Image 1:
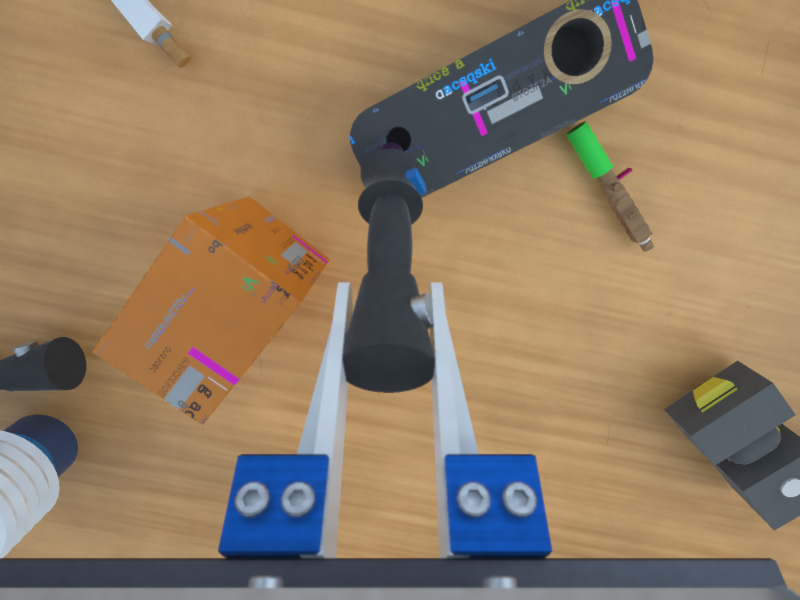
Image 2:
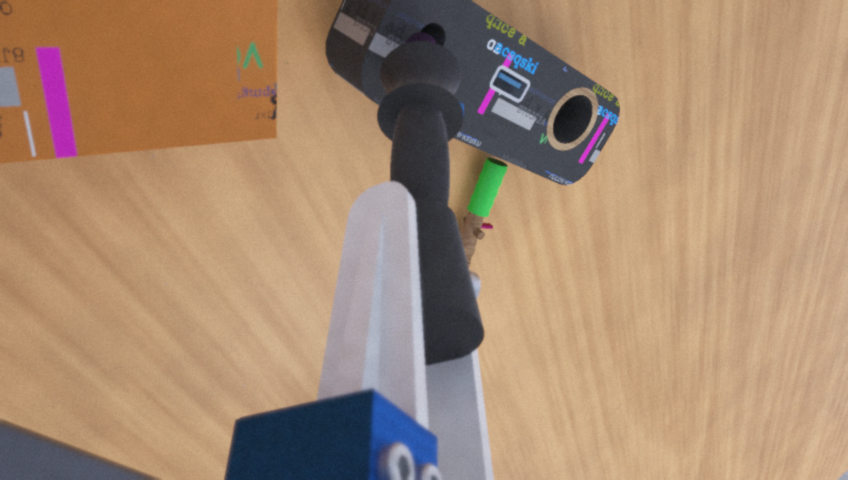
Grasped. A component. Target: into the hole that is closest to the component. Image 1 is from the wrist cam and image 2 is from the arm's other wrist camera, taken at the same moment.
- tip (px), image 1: (391, 152)
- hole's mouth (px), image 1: (398, 140)
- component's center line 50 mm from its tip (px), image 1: (389, 261)
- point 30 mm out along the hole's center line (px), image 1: (397, 138)
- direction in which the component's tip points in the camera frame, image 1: [0.00, -0.79, 0.61]
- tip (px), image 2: (420, 45)
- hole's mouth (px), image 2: (431, 39)
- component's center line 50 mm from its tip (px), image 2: (419, 191)
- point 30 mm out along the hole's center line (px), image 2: (499, 75)
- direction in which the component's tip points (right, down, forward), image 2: [0.00, -0.79, 0.61]
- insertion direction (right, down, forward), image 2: [-0.51, -0.49, 0.71]
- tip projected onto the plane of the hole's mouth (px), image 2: (416, 43)
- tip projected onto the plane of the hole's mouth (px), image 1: (391, 152)
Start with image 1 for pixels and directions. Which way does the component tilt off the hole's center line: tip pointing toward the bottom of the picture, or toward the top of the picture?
up
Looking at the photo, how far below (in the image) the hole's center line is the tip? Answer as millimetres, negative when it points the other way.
4.0
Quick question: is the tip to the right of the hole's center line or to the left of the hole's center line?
left
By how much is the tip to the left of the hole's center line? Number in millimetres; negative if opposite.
2.3
